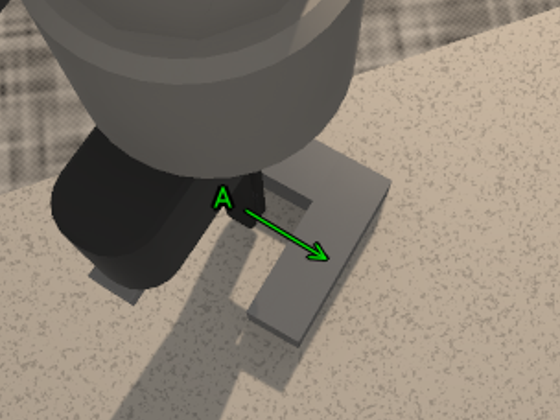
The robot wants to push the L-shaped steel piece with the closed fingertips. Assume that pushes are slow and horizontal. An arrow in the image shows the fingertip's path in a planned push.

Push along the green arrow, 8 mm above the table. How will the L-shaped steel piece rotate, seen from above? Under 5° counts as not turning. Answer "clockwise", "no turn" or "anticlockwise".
anticlockwise

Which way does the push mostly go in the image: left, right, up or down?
right
